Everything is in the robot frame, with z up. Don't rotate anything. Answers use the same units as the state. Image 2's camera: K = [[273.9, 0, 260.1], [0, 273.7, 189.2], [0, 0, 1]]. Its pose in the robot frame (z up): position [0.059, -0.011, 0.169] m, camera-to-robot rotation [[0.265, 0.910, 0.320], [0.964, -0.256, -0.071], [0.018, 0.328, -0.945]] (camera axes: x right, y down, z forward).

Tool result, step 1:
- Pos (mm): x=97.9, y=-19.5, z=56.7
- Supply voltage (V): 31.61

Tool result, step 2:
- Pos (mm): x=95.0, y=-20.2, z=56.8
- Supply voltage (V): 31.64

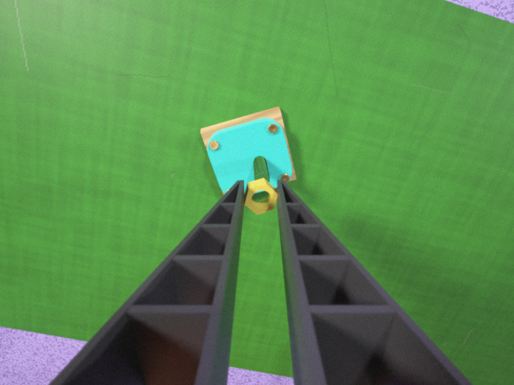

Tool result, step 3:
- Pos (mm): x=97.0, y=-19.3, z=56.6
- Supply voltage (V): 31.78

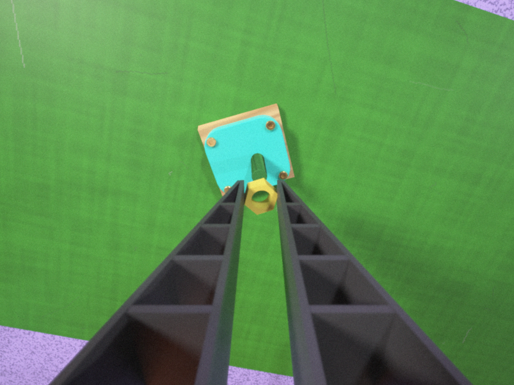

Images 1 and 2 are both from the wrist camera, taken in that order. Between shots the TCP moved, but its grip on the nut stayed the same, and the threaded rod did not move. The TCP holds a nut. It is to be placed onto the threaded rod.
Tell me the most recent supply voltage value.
31.78 V

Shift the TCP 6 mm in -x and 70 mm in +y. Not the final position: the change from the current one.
x=-6.0, y=70.0, z=0.0

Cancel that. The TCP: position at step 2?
x=95.0, y=-20.2, z=56.8
